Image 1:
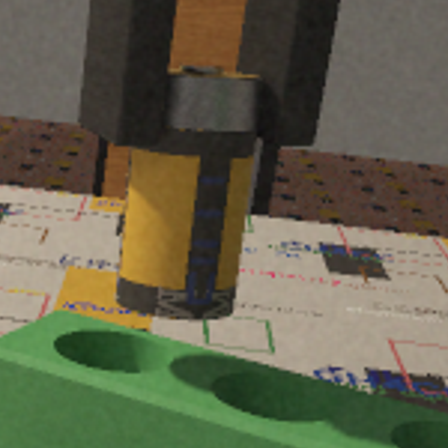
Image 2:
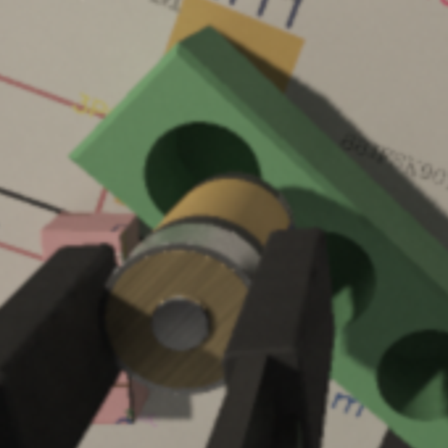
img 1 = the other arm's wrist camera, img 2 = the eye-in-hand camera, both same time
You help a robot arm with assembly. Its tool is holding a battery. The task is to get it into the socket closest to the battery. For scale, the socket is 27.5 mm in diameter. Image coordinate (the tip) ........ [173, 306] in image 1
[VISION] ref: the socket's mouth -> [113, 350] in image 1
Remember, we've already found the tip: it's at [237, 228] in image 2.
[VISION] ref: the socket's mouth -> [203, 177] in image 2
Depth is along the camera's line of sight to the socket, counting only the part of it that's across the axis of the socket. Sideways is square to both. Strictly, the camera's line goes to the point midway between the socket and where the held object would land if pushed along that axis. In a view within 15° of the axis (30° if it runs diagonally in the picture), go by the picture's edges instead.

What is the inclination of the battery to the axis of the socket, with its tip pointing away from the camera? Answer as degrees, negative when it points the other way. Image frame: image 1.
-4

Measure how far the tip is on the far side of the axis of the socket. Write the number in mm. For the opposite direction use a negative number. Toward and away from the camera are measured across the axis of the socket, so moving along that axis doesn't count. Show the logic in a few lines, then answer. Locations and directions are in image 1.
Image 1: tip at [173, 306], socket at [113, 350]
Image 2: tip at [237, 228], socket at [203, 177]
Let g be the gap along the axis, d the offset away from image 1's camera, and s the offset to the right in image 1
s ≈ 11.9 mm
In image 1 it looks 11.3 mm out along the axis: 0.94 g + 0.33 d - 0.01 s = 11.3
In image 2 it looks 5.5 mm out along the axis: 0.36 g - 0.91 d - 0.21 s = 5.5
Solving: g = 13.4 mm, d = -3.5 mm
Answer: -3.5

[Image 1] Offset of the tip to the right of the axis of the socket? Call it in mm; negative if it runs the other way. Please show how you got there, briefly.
Tip at [173, 306], socket at [113, 350]
Gap along the axis ≈ 13.3 mm
Pushed straight in, it lands at [164, 362]
Its miss has a component of 53.0 px to the right
Scale that way ≈ 4.44 px/mm
Offset = 53.0 / 4.44 = 11.9 mm
Answer: +11.9
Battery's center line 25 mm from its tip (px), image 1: [186, 193]
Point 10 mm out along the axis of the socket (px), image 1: [118, 309]
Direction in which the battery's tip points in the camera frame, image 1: [-0.06, 0.95, 0.32]
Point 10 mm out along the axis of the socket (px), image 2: [193, 191]
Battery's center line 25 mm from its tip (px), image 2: [214, 267]
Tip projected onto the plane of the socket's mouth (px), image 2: [246, 208]

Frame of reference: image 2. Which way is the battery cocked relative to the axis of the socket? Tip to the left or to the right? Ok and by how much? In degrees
3 deg right

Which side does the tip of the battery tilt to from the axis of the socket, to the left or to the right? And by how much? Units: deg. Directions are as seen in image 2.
3 deg right
